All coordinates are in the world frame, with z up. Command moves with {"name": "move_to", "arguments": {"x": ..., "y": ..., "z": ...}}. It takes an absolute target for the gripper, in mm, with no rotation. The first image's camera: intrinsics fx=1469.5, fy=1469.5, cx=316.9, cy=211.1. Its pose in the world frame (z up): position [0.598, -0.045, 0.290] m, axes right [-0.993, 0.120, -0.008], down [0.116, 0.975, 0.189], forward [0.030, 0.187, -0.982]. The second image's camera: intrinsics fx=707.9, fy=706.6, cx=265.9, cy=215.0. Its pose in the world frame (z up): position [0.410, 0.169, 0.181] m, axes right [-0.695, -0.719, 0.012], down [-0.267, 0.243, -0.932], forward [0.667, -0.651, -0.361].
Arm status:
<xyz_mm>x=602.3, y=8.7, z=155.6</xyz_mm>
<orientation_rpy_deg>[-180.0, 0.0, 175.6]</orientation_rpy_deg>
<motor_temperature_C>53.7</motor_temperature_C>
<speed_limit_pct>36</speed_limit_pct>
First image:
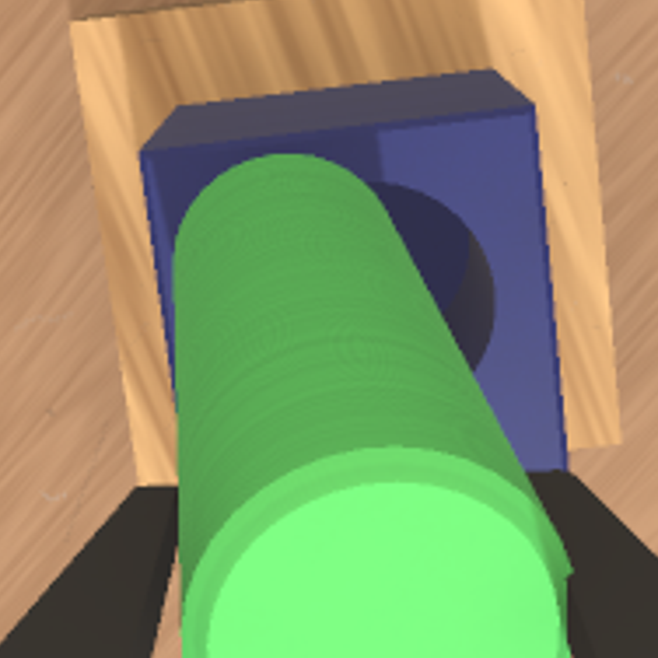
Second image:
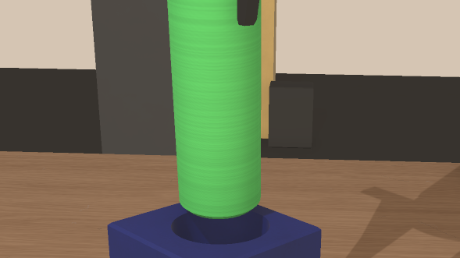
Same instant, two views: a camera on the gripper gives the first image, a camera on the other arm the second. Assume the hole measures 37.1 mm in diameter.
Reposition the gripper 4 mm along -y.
{"name": "move_to", "arguments": {"x": 602.3, "y": 4.7, "z": 155.6}}
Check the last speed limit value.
36%
